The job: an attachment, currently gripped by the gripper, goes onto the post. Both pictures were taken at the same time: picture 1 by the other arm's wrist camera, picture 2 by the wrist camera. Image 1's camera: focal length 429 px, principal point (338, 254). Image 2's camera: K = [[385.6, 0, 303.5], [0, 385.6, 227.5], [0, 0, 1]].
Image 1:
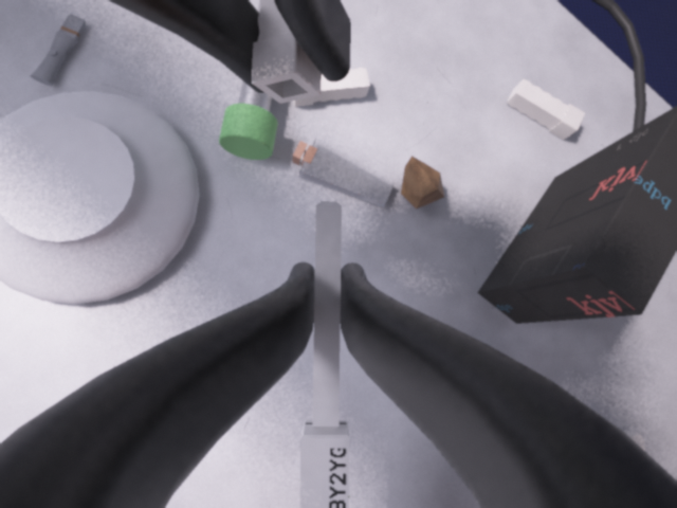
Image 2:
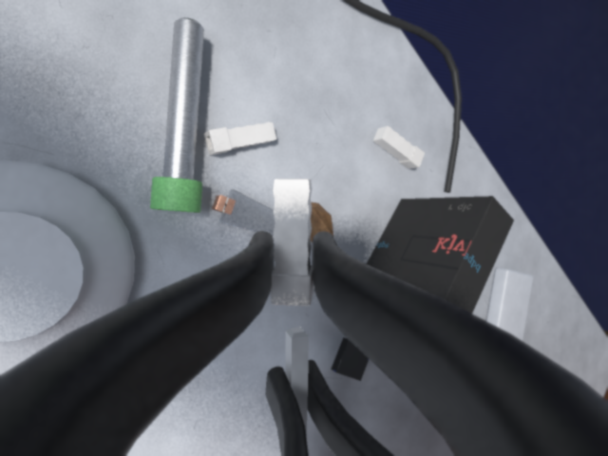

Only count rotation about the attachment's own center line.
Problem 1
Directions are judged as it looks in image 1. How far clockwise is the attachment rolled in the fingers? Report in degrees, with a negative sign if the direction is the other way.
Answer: -7

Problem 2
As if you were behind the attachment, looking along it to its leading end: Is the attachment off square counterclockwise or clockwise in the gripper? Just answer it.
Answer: clockwise
